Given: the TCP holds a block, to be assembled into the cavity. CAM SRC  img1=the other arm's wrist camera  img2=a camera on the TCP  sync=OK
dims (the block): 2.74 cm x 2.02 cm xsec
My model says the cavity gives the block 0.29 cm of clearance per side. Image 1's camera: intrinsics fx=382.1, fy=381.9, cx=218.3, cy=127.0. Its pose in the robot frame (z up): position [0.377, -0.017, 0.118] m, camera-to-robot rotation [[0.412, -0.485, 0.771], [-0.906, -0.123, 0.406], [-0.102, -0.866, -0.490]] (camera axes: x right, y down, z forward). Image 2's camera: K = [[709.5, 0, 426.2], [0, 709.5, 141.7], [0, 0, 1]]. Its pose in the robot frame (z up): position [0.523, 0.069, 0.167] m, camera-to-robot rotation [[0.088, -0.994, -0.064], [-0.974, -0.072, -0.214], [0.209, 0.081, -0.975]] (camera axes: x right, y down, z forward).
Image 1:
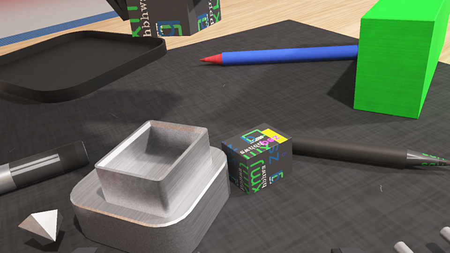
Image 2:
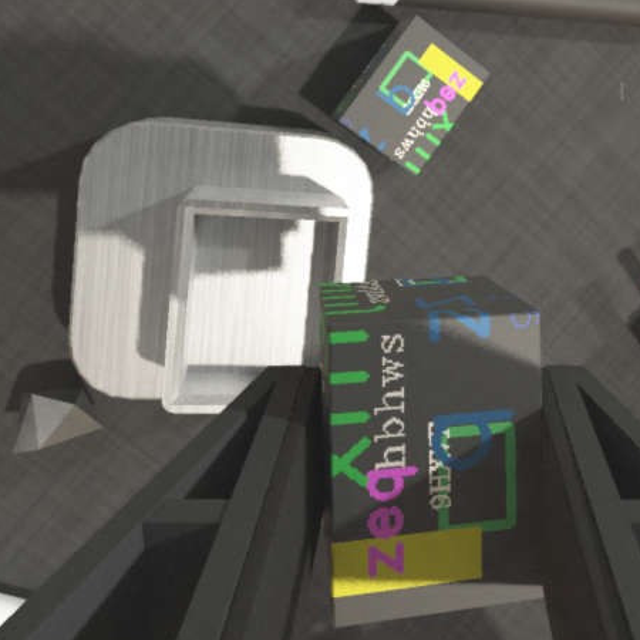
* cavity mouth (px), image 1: (153, 146)
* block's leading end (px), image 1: (179, 28)
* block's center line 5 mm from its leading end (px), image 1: (177, 13)
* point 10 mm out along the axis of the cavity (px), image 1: (149, 125)
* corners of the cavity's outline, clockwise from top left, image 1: (102, 163), (150, 123), (200, 130), (158, 175)
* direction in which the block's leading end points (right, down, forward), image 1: [0.09, 0.91, 0.41]
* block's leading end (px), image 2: (404, 391)
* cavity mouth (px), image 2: (260, 309)
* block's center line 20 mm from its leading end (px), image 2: (438, 462)
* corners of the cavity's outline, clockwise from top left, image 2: (193, 215), (340, 223), (324, 398), (178, 397)
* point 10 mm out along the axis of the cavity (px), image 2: (259, 328)
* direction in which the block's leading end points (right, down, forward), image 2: [-0.19, 0.01, 0.98]
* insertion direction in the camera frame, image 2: [-0.21, -0.08, 0.97]
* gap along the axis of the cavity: 47.4 mm
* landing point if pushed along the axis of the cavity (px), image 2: (359, 284)
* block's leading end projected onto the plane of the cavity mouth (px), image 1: (197, 146)
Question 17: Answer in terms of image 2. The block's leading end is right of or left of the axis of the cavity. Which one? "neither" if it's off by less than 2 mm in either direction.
right
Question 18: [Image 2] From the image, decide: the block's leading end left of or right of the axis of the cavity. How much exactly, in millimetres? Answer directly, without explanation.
right, 18.4 mm
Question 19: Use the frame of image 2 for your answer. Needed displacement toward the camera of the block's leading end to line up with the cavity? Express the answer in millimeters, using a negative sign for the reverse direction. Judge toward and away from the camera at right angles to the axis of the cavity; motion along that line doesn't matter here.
-0.9
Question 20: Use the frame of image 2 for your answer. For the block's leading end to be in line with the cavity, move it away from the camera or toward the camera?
away
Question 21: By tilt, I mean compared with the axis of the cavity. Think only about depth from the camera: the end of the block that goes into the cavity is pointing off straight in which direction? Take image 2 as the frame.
Away from the camera
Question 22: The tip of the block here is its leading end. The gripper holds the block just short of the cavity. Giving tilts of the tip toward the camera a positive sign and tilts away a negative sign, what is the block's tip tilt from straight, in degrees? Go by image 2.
-5.5°
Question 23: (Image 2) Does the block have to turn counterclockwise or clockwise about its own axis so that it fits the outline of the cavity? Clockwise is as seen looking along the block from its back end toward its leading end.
clockwise
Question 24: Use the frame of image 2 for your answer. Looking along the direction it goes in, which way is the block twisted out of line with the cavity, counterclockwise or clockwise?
It's twisted 5.5° counterclockwise out of line.
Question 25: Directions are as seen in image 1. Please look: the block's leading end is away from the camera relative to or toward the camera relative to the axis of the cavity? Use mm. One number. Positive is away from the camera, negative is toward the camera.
-6.1
